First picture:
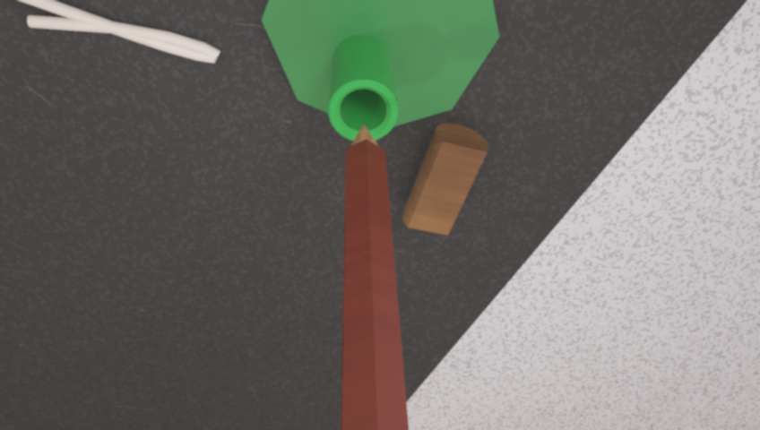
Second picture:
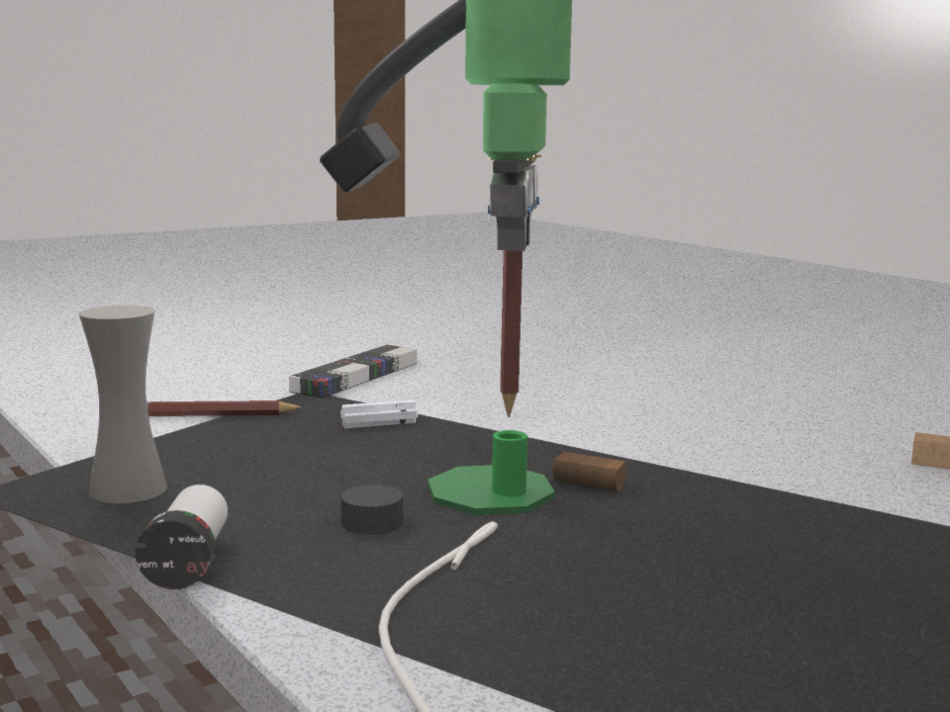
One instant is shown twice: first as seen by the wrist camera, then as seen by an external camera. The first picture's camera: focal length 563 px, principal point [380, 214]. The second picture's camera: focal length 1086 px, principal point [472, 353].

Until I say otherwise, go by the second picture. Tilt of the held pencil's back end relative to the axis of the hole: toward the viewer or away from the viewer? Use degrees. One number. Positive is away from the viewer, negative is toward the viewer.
0
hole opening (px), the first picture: [363, 112]
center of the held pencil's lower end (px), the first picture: [363, 127]
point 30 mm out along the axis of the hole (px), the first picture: [365, 173]
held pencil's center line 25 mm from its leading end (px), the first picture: [365, 182]
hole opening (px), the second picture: [510, 434]
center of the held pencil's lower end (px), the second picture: [508, 417]
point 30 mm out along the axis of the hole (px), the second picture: [511, 383]
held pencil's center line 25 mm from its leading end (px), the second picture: [509, 374]
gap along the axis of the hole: 10.2 mm
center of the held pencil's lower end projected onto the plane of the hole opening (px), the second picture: [508, 434]
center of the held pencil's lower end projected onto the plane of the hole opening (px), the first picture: [363, 108]
